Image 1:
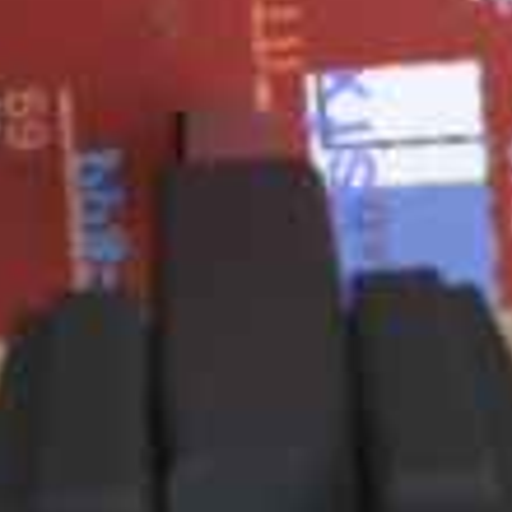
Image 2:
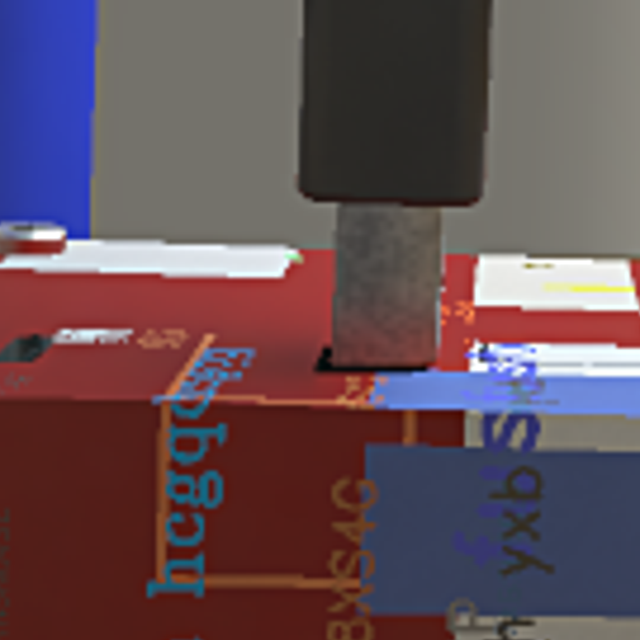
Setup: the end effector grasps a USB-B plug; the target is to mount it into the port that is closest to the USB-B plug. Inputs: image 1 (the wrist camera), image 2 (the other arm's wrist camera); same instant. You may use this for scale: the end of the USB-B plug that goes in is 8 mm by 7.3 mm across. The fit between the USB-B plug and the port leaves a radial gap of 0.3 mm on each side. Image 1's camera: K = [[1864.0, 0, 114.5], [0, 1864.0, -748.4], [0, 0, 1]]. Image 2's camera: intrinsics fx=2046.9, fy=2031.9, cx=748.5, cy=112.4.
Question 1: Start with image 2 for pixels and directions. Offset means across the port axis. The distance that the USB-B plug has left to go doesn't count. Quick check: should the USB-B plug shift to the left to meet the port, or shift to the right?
It should shift to the left.
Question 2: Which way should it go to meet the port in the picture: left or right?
Left
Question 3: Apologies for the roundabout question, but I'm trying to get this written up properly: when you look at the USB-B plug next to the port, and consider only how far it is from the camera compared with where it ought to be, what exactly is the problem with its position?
It's too far from the camera
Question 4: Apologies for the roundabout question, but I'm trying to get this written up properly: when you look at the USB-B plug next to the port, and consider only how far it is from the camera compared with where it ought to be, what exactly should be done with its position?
Move it closer to the camera
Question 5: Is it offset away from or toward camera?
Away
